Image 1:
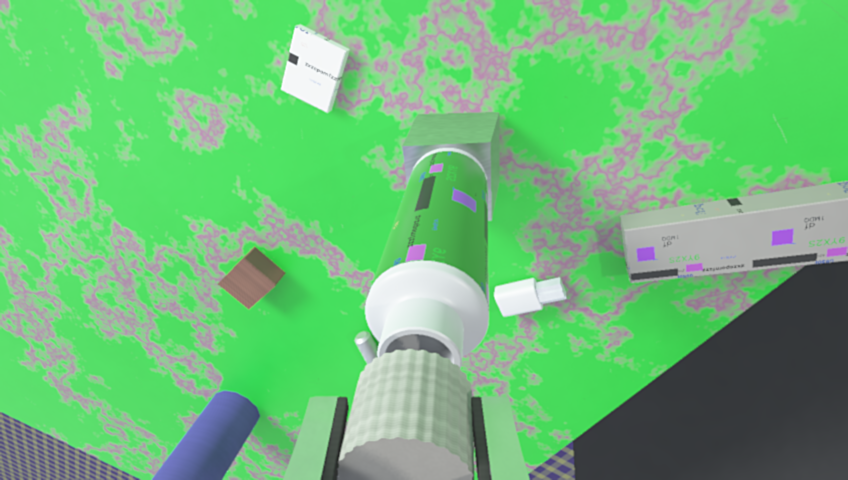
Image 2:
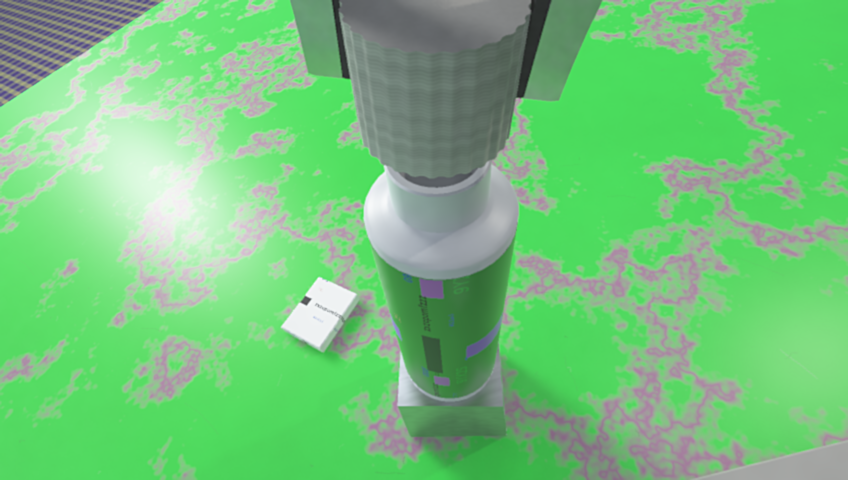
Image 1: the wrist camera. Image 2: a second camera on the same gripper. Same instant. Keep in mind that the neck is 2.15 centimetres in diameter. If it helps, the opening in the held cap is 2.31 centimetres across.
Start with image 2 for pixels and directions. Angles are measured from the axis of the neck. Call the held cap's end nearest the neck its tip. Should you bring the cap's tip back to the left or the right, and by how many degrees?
The right, 3°
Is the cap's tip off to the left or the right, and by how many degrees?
The left, 3°
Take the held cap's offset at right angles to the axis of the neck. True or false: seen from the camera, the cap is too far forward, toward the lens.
True
